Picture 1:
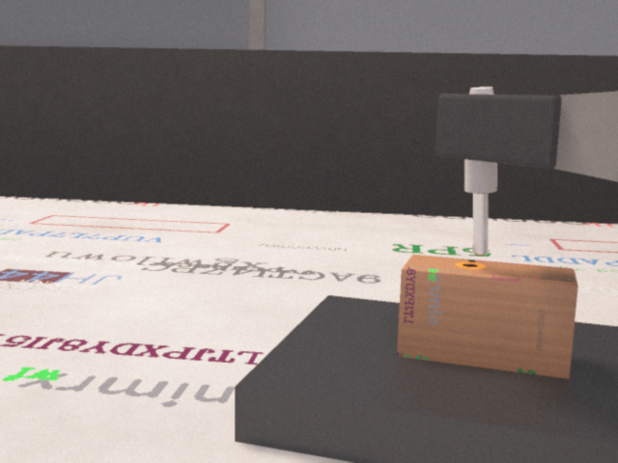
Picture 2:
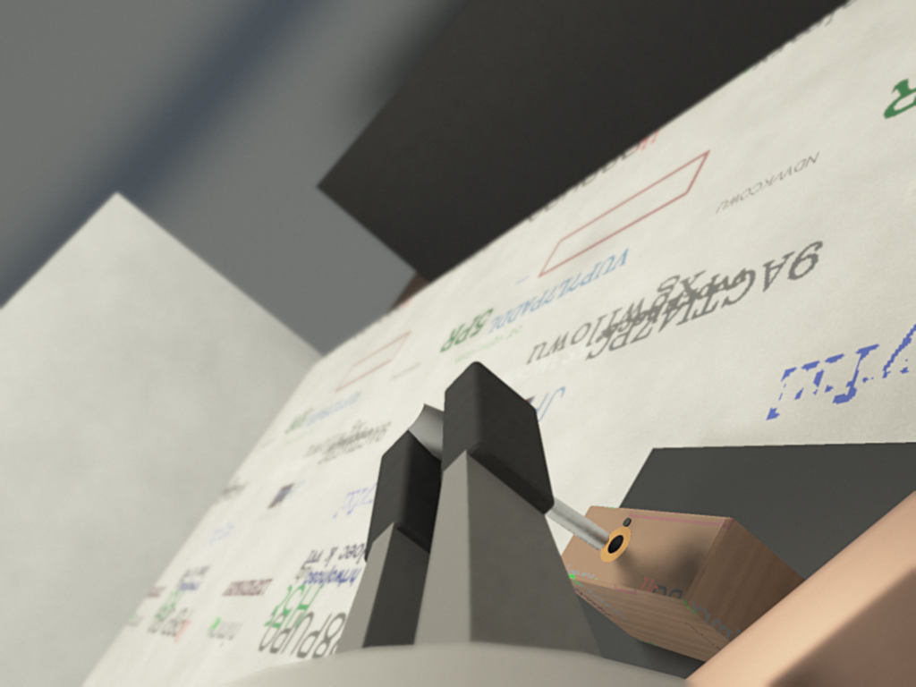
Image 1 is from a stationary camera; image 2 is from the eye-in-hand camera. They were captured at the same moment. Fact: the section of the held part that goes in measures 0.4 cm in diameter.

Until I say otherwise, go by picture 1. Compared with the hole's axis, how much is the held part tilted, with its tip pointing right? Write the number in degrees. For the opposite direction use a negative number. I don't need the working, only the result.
+3.4
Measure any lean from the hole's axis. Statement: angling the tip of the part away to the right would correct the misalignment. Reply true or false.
false
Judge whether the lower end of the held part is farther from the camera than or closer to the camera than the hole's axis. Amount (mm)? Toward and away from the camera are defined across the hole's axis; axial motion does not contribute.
closer, 2 mm
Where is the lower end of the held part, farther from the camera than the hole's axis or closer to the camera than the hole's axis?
closer
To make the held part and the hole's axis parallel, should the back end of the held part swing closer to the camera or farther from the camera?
farther
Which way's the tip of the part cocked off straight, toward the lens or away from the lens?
Away
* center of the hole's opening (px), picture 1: (470,265)
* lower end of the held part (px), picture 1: (480,254)
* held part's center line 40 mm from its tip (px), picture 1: (481,107)
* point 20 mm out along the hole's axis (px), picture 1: (475,194)
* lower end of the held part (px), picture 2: (604,542)
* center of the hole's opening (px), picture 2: (615,544)
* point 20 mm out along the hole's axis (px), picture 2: (542,484)
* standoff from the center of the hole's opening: 4 mm
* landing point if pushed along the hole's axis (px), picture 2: (618,553)
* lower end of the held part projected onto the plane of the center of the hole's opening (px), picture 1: (479,268)
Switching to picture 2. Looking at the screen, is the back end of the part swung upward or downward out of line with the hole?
downward
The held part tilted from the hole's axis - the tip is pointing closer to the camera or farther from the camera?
closer
